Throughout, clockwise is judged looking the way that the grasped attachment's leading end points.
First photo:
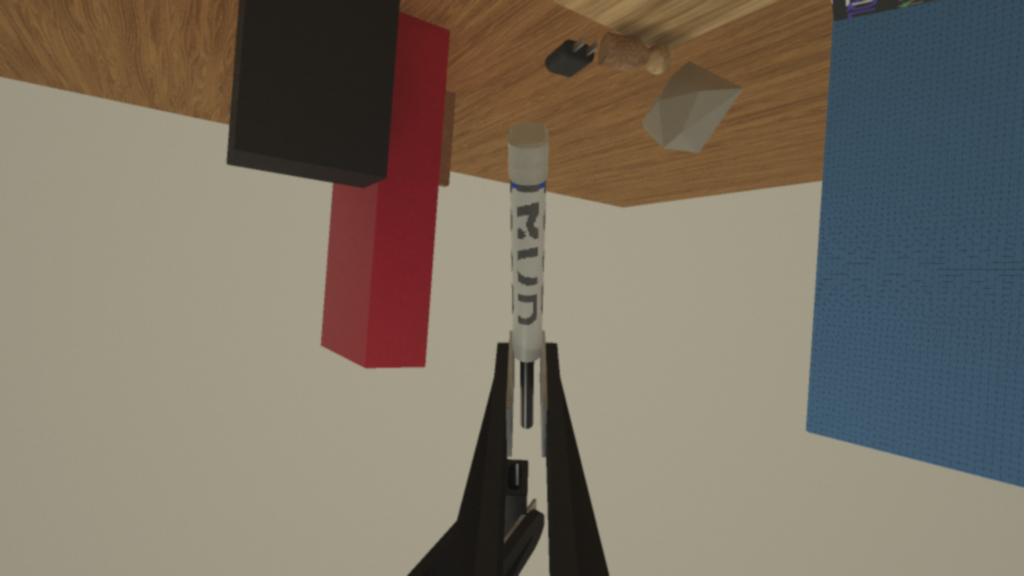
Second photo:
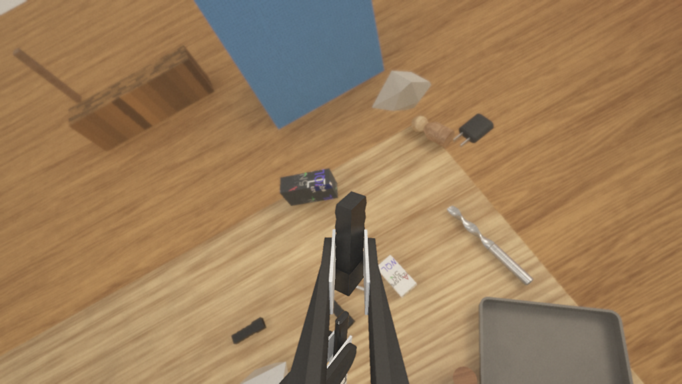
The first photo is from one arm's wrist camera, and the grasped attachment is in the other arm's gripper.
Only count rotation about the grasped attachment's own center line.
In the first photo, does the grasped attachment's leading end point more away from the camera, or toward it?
Toward
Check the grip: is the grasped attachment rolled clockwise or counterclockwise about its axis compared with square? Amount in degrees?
Clockwise, 30 deg
